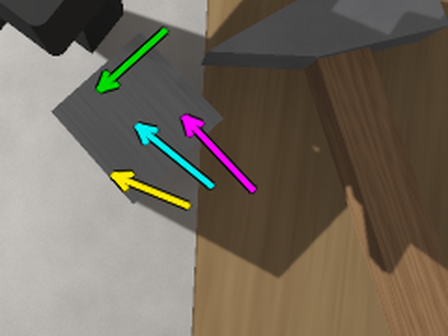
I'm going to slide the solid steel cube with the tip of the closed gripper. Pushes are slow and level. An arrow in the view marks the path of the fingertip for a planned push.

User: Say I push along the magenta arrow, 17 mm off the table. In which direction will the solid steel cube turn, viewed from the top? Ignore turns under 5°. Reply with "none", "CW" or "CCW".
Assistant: CCW
